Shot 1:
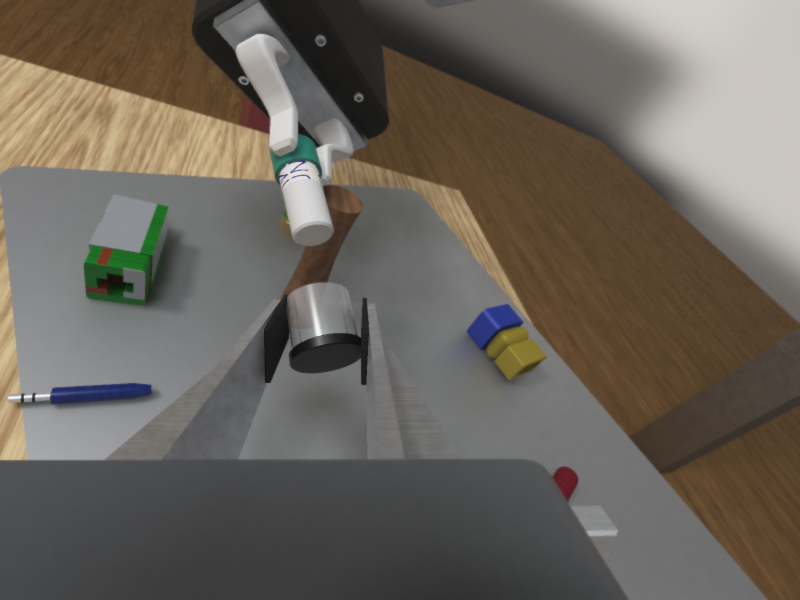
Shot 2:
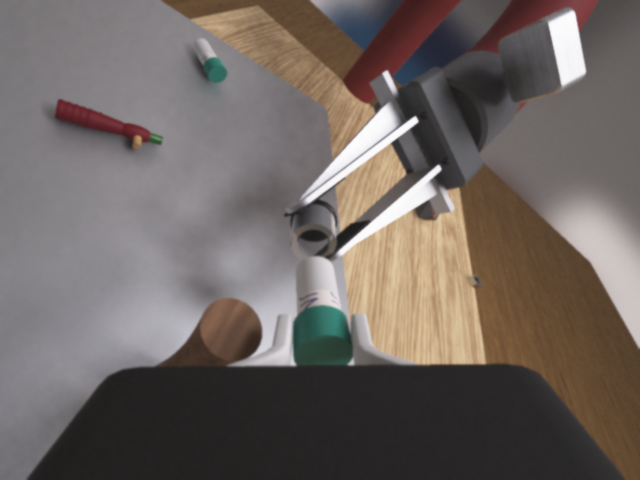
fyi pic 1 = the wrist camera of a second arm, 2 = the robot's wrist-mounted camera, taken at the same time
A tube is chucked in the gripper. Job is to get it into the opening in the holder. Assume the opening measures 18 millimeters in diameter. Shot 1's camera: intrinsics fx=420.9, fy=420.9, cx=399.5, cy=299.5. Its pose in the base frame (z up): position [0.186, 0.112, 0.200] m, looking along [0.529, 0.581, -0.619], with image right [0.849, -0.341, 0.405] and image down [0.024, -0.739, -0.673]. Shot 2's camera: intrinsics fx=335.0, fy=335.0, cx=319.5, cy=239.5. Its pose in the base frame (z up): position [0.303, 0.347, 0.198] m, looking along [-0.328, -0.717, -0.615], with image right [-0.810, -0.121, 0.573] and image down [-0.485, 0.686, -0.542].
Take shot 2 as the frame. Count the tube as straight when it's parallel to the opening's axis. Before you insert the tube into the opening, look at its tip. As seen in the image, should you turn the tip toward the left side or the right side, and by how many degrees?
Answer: The right side, 5 degrees

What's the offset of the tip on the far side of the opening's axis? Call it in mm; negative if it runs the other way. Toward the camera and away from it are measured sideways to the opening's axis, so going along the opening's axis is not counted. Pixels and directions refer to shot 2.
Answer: -4.6

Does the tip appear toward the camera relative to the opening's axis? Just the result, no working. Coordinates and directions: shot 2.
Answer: yes

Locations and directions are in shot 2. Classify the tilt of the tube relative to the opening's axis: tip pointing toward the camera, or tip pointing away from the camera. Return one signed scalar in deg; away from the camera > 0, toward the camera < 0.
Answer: 0
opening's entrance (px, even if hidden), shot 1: [317, 299]
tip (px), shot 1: [313, 235]
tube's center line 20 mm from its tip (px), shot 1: [304, 197]
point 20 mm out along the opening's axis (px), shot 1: [309, 257]
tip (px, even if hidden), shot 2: [314, 270]
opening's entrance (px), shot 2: [313, 243]
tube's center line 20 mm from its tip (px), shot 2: [317, 301]
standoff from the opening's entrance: 28.3 mm
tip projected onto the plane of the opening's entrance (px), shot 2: [315, 236]
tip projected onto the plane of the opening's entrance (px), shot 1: [325, 293]
